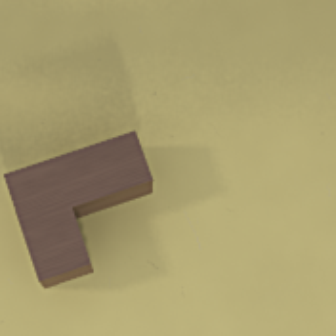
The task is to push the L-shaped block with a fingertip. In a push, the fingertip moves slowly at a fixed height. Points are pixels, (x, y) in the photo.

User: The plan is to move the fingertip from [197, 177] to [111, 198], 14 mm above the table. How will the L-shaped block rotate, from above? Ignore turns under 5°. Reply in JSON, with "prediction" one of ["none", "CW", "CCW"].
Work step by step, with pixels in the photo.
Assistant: In the photo, it goes mostly left.
The center of mass is at [73, 203].
The push's line passes through the center of mass.
Pushing left, through the center of mass, slides it with almost no turn.
Answer: {"prediction": "none"}
